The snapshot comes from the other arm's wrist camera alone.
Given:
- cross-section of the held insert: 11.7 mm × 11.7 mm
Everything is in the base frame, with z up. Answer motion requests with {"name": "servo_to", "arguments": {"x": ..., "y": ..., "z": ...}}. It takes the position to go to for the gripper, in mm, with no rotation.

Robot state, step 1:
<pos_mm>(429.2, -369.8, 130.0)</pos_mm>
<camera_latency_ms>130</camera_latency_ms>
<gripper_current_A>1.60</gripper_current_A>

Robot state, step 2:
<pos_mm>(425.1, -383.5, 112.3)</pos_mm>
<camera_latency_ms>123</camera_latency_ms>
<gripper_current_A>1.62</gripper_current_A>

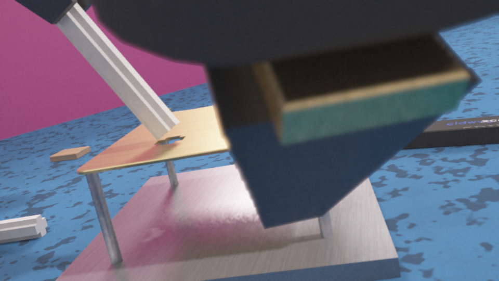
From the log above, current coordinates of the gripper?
(425.1, -383.5, 112.3)

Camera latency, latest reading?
123 ms

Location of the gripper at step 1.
(429.2, -369.8, 130.0)
